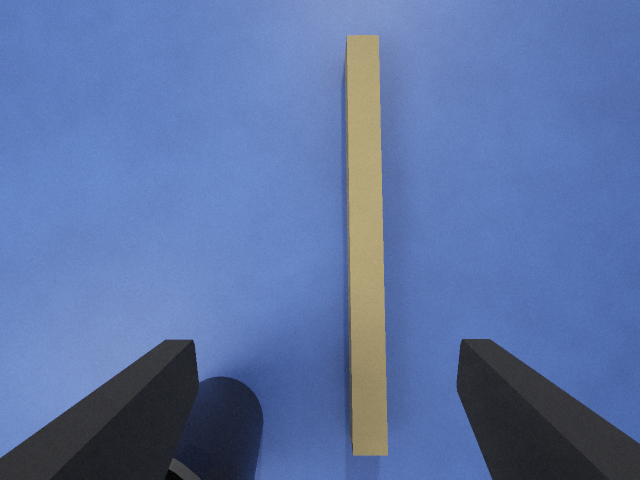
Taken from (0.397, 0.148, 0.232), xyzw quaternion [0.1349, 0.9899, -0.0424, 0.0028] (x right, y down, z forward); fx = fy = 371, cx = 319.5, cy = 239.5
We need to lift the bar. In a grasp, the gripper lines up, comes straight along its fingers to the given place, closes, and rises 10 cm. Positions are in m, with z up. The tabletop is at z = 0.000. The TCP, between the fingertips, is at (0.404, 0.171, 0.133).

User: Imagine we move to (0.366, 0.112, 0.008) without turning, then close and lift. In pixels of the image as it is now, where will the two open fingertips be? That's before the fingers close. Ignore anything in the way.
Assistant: (304, 199) and (415, 199)

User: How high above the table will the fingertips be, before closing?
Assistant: 0.008 m

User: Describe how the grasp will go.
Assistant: It's held firmly, and lifts cleanly.

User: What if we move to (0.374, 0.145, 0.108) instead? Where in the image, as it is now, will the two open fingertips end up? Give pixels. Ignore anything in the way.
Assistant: (290, 242) and (494, 241)

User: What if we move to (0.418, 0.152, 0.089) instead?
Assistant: (189, 295) and (366, 294)

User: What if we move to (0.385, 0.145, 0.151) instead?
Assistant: (224, 242) and (537, 240)

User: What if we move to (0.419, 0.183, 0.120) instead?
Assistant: (171, 404) and (401, 405)
